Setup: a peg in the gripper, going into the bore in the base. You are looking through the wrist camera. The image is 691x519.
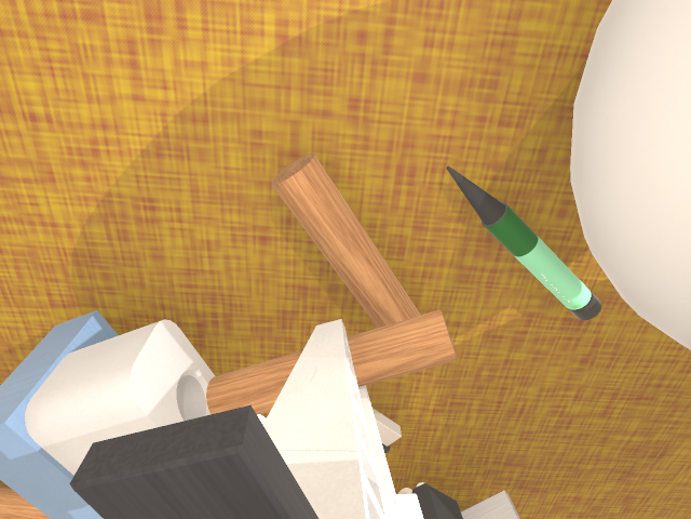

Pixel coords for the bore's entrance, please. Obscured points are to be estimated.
[195, 399]
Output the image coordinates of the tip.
[220, 399]
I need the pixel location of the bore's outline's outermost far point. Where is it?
[208, 395]
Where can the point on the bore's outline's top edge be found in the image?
[190, 374]
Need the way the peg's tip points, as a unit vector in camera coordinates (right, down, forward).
[-0.93, 0.31, 0.19]
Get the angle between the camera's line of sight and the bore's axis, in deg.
57°
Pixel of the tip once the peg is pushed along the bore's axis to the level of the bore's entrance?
[203, 404]
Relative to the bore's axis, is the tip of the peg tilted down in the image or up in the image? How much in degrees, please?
Up, 1°
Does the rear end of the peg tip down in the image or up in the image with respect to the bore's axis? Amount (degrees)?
Down, 1°
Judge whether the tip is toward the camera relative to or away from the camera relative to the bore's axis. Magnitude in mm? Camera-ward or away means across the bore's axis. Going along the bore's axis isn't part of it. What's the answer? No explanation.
Away, 4 mm
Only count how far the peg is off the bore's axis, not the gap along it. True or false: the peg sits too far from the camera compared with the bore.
True
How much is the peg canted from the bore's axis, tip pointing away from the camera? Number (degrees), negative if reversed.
1
